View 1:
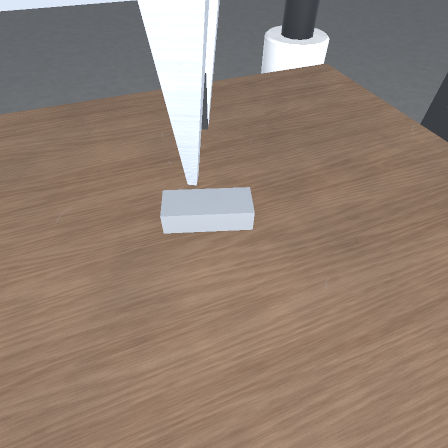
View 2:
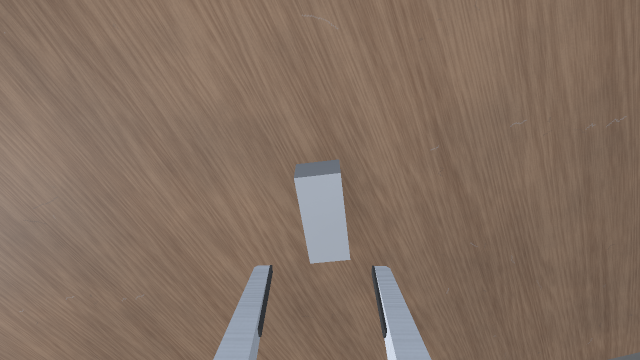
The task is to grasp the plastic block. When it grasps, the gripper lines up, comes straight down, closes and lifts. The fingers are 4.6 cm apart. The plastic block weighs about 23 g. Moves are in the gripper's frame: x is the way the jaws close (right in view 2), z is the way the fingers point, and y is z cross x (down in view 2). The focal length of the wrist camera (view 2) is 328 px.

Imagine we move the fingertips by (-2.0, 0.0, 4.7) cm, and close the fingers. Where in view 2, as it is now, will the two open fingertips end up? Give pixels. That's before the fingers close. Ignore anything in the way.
(249, 211) and (327, 211)

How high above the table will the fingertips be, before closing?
1.0 cm

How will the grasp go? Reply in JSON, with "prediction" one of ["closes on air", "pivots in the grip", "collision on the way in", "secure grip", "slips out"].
{"prediction": "collision on the way in"}

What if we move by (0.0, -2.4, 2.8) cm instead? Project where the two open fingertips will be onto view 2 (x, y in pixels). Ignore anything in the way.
(276, 193) and (368, 193)

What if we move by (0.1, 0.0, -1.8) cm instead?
(269, 299) and (380, 300)

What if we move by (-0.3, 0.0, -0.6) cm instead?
(264, 278) and (367, 279)
